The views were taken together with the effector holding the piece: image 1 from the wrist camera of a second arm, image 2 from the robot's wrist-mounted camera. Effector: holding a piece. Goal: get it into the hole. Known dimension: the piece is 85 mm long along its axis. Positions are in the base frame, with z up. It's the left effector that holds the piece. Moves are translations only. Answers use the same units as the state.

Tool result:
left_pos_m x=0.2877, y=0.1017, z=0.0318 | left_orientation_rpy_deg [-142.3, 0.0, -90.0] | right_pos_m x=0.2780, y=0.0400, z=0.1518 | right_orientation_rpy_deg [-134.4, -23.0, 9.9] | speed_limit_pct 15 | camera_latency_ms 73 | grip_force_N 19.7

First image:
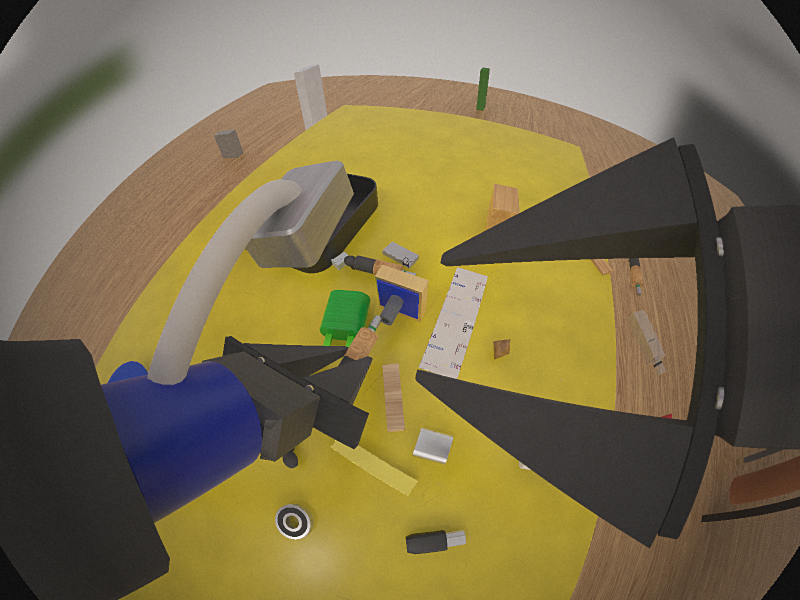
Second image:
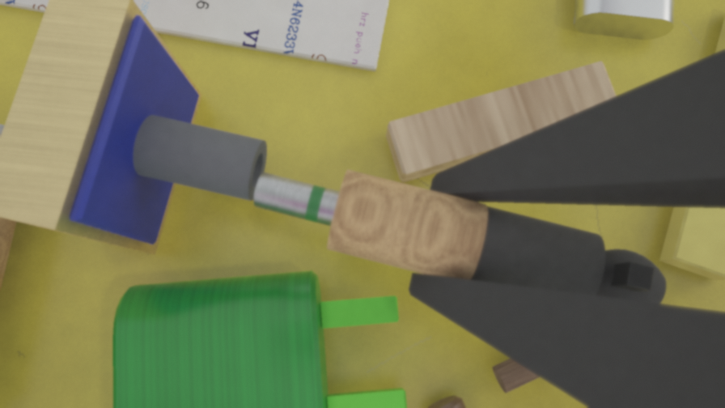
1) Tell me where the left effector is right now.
x=0.2877, y=0.1017, z=0.0318
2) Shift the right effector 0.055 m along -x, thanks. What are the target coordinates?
x=0.2230, y=0.0400, z=0.1518
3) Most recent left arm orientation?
[-142.3, 0.0, -90.0]
